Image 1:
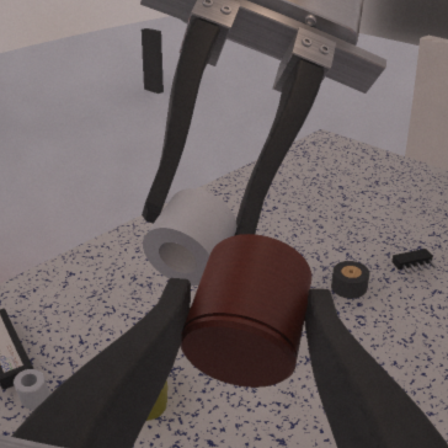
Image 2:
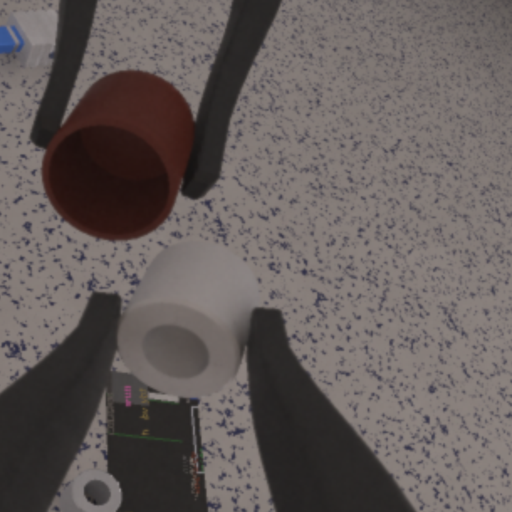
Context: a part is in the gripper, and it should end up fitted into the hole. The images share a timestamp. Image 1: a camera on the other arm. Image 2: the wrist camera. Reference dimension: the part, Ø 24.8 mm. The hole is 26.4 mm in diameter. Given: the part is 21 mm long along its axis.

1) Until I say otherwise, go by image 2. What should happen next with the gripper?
Tilt the part's back end 7° to the right, pivoting on its leading end. Move the part 26 mm to the left and 14 mm nearer to the camera. Then slide it straight in.
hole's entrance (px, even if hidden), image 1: (259, 271)
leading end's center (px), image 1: (177, 258)
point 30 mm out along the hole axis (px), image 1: (278, 202)
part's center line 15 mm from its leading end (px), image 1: (196, 227)
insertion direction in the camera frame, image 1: [-0.20, 0.61, -0.77]
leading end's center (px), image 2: (202, 291)
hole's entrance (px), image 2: (107, 182)
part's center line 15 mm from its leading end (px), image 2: (183, 334)
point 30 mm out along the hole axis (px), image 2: (68, 262)
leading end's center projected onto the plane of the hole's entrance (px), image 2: (206, 269)
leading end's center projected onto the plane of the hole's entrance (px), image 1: (169, 276)
